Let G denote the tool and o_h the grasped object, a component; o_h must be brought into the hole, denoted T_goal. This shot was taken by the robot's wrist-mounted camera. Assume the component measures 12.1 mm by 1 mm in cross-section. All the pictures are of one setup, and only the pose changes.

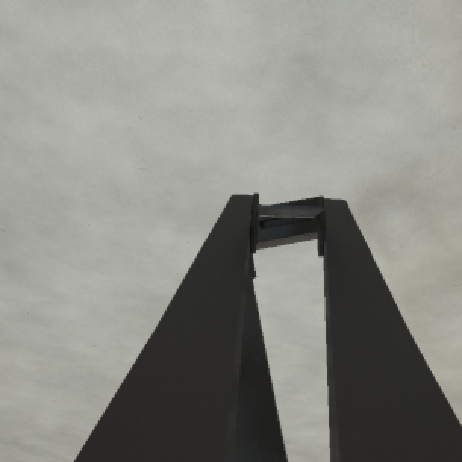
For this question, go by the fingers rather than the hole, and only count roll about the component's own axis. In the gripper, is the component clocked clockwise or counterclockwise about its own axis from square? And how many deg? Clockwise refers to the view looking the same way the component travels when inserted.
counterclockwise, 1°

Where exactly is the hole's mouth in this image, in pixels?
[284, 220]

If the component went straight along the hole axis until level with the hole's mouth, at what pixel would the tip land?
[286, 226]

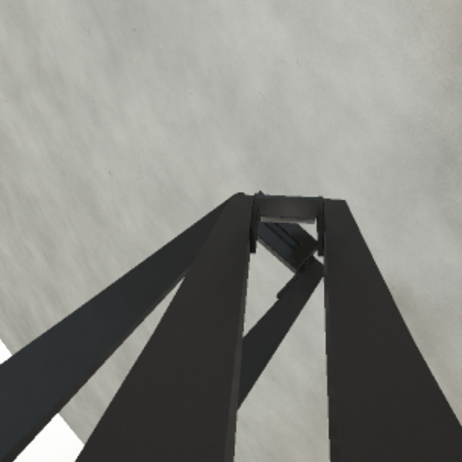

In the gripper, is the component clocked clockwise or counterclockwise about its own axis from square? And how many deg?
0°

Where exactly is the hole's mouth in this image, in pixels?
[278, 230]

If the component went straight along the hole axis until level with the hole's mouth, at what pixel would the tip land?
[287, 229]

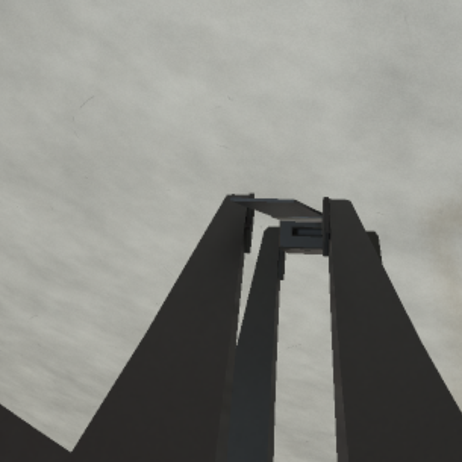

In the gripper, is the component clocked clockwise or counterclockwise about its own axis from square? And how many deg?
0°

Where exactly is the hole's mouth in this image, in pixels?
[317, 232]

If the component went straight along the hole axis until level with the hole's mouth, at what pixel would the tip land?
[317, 231]

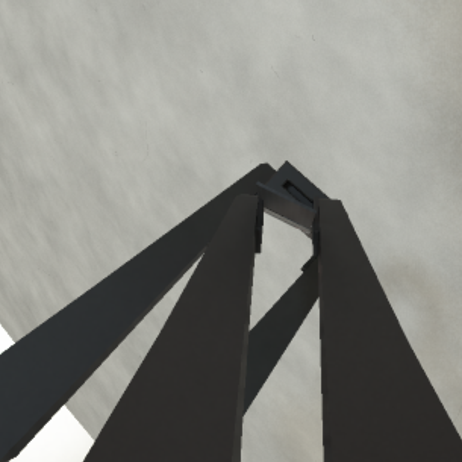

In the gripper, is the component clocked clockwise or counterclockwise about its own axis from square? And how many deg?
clockwise, 24°

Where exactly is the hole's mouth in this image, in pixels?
[305, 200]

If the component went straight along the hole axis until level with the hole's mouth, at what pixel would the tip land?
[285, 226]
